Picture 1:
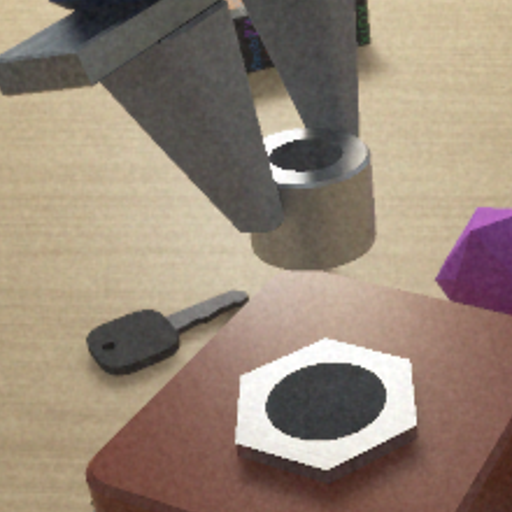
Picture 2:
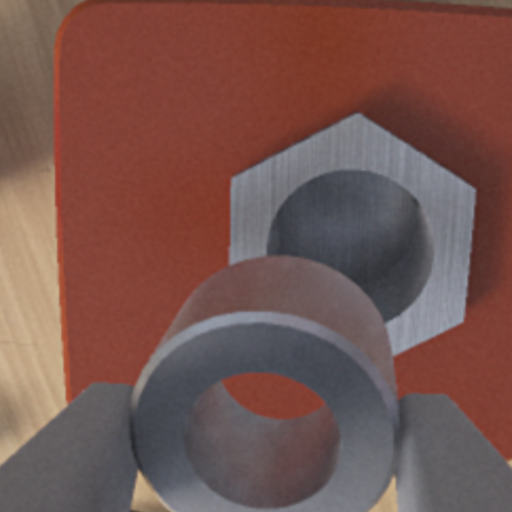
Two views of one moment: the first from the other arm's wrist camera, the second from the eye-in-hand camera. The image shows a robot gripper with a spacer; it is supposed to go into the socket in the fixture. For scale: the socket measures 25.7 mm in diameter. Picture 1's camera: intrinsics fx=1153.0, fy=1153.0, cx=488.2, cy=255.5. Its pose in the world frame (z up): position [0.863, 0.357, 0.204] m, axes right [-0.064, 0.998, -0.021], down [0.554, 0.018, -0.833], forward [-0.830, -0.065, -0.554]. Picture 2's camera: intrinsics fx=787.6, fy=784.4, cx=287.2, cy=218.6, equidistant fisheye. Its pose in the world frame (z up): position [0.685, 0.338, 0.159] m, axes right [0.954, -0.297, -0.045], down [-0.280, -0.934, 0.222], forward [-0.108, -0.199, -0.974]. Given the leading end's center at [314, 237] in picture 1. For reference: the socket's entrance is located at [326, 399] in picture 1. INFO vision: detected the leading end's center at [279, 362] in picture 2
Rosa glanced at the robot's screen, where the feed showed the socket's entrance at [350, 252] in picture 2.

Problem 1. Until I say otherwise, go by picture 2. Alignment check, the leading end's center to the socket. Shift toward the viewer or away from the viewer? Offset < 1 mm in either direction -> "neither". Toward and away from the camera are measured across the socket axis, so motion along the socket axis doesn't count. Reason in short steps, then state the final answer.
Picture 2: leading end at [279, 362], socket at [350, 252]
Picture 1: leading end at [314, 237], socket at [326, 399]
Let g be the gap along the axis, d the offset away from picture 2's camera, and s the offset to the right in picture 2
s ≈ -8.9 mm
In picture 2 it looks 11.4 mm out along the axis: 0.26 g + 0.95 d + 0.14 s = 11.4
In picture 1 it looks 32.5 mm out along the axis: 0.77 g + 0.35 d - 0.54 s = 32.5
Solving: g = 34.2 mm, d = 4.0 mm
Answer: Toward
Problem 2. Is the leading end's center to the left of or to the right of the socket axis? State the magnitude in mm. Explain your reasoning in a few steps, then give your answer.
Leading end at [279, 362], socket at [350, 252]
Gap along the axis ≈ 34.6 mm
Pushed straight in, it lands at [292, 274]
Its miss has a component of 58.4 px to the left
Scale that way ≈ 6.55 px/mm
Offset = 58.4 / 6.55 = 8.9 mm
Answer: 8.9 mm left
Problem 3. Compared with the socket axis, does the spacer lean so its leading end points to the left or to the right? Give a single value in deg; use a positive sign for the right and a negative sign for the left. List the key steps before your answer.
Leading end at [279, 362]
10 mm back along its center line: [271, 401]
If it were straight, that would be at [274, 402]
The difference has a component of 3.3 px to the left
At about 10.0 px/mm, that's 3.3 / 10.0 = 0.3 mm
Its tail end leans asin(0.3 / 10) = 2° that way, so its leading end points to the right
Answer: 2
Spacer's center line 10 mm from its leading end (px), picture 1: [309, 194]
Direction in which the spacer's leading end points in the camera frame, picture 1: [0.01, 0.85, 0.53]
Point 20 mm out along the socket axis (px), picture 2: [355, 293]
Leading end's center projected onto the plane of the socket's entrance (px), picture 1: [330, 370]
